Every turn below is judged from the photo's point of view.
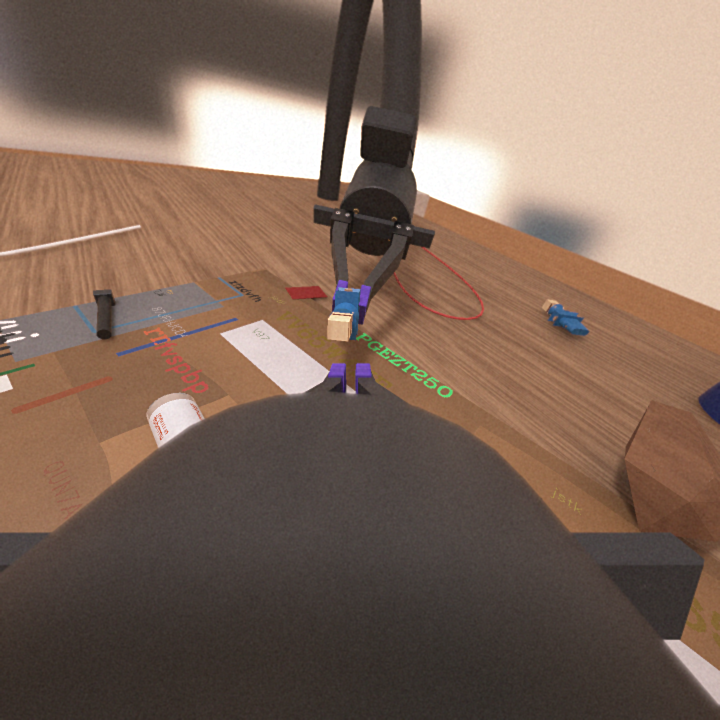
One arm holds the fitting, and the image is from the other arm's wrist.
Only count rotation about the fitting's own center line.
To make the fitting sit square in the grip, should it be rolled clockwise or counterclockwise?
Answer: clockwise

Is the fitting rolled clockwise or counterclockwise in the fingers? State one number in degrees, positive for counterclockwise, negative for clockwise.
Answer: 7.4
